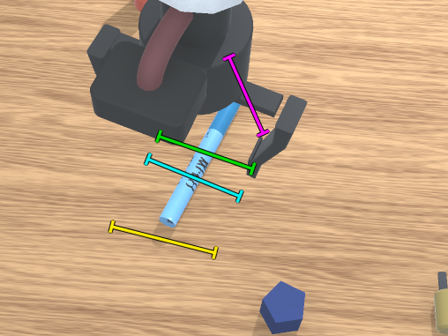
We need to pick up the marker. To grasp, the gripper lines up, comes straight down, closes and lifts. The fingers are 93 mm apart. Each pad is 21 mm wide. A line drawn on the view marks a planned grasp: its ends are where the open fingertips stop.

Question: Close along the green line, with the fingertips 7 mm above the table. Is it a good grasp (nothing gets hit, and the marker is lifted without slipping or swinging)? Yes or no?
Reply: Yes
